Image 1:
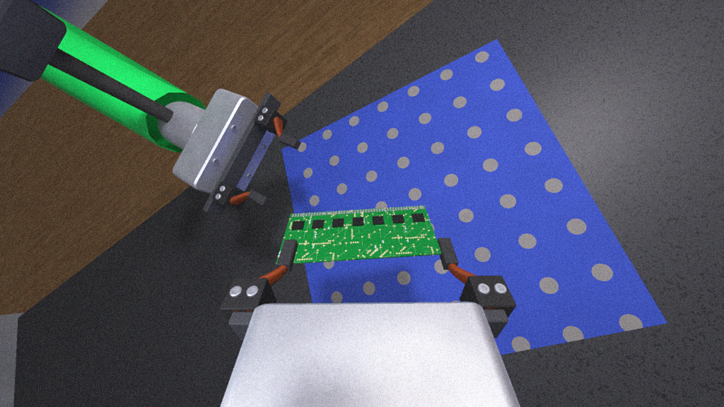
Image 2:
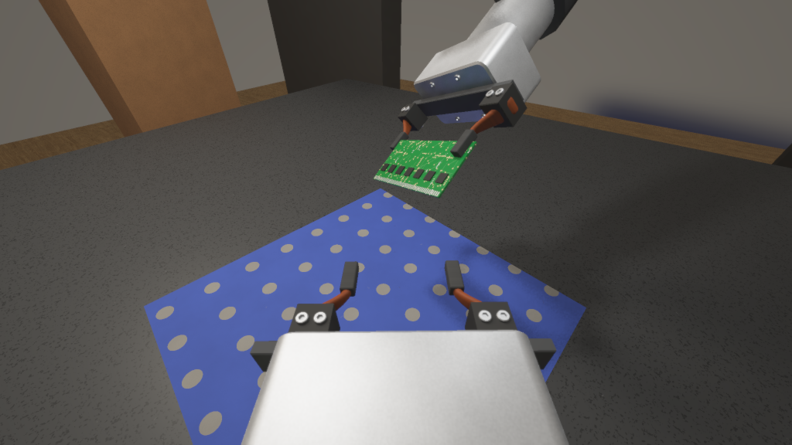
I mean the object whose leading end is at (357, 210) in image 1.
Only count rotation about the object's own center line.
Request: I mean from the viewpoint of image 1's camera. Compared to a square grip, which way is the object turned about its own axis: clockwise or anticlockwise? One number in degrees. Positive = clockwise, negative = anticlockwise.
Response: -2.4
